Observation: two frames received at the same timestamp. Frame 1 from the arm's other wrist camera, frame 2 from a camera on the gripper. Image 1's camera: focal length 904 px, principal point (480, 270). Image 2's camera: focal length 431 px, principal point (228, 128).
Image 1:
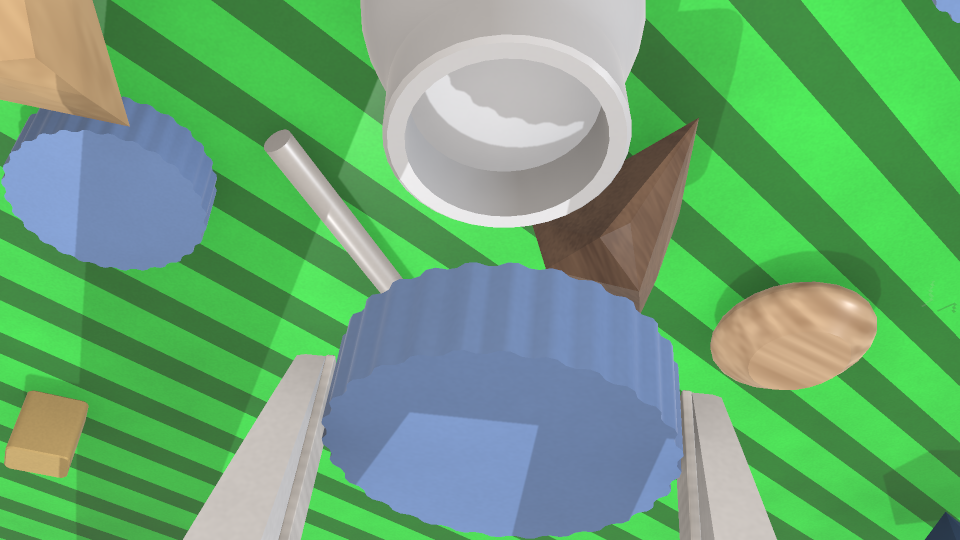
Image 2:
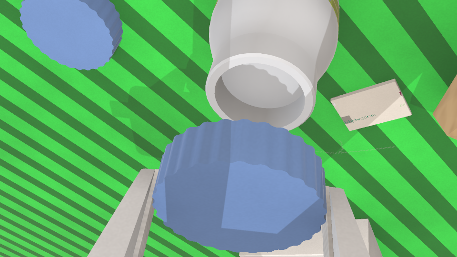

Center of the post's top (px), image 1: (506, 144)
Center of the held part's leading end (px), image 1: (507, 374)
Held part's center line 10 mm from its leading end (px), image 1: (501, 438)
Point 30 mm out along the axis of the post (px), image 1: (511, 290)
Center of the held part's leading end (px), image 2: (241, 173)
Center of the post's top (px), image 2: (258, 98)
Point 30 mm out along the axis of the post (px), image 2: (244, 166)
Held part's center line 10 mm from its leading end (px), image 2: (238, 204)
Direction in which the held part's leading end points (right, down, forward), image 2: [0.10, -0.75, 0.66]
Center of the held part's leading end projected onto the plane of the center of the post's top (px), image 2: (261, 82)
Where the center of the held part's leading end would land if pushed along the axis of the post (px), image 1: (502, 181)

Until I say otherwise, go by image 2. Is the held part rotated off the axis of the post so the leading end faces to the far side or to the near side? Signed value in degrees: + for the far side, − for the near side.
1

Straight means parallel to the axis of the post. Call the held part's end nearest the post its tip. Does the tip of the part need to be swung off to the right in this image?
Yes.

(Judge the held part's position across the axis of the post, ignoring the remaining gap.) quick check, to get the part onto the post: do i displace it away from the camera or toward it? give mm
away from the camera, 7.8 mm

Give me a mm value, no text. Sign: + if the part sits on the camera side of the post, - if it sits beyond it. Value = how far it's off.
7.8
